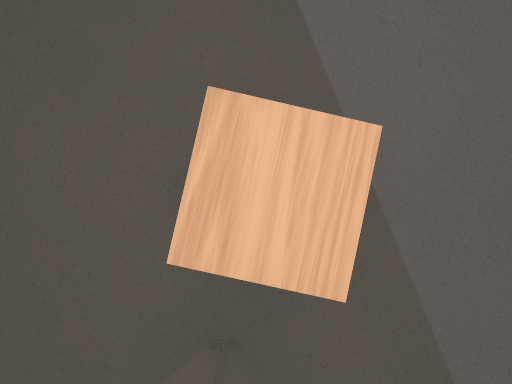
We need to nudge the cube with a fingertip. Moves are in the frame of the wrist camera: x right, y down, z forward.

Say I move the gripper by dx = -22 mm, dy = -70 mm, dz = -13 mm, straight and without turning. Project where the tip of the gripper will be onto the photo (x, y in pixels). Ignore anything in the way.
(160, 178)

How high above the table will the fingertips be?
23 mm

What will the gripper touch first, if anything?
The cube

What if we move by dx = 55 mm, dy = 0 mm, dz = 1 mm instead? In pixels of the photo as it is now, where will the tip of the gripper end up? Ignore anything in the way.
(355, 347)
